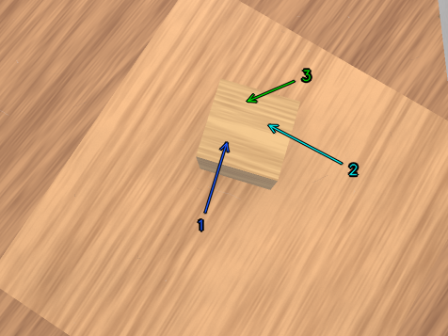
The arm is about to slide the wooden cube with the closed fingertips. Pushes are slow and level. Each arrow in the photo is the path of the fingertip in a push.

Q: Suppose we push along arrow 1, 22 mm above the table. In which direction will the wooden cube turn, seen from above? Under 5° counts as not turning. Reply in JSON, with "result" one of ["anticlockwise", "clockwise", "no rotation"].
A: {"result": "clockwise"}

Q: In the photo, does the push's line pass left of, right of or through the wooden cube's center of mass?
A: Left of it

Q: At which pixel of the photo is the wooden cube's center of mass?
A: [246, 137]

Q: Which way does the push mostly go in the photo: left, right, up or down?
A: up

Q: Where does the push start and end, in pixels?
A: From [205, 212] to [226, 143]
